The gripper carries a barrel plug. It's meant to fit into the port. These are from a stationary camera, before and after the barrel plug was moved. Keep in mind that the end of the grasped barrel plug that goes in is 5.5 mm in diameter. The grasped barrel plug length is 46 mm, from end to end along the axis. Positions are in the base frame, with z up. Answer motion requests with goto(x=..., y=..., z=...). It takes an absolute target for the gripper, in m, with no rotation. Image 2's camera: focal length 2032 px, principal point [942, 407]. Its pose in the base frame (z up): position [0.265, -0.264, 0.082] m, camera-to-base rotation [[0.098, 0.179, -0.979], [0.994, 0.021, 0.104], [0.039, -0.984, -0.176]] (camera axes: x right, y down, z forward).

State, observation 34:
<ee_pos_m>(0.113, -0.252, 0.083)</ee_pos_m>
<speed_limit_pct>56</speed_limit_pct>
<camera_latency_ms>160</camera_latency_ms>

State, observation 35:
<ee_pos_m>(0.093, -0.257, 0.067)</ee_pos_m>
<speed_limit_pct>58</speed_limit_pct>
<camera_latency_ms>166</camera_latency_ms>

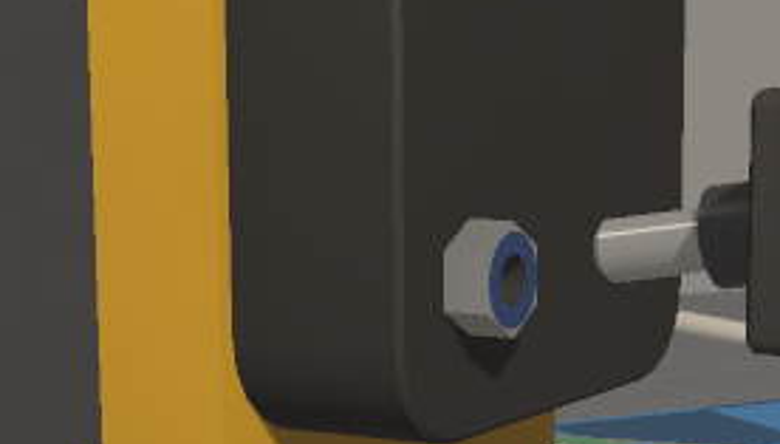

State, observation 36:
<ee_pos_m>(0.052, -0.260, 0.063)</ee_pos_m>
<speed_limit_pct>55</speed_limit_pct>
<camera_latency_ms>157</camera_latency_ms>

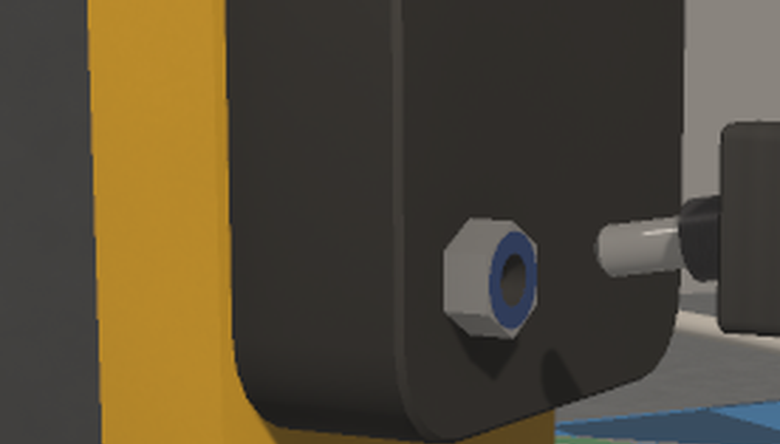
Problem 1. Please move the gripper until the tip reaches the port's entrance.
goto(x=0.052, y=-0.270, z=0.060)

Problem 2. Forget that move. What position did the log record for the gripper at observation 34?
(0.113, -0.252, 0.083)

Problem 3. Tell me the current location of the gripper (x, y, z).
(0.052, -0.260, 0.063)

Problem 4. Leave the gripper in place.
goto(x=0.052, y=-0.260, z=0.063)
